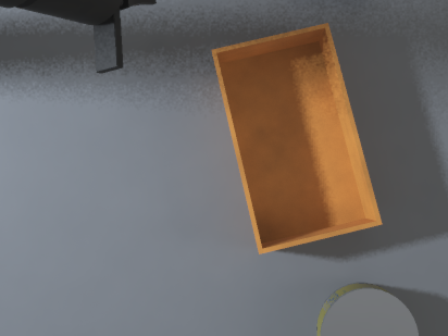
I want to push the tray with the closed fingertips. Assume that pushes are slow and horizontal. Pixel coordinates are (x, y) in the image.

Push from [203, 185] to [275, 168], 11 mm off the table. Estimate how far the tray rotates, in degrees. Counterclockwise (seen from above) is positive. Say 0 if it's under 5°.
10
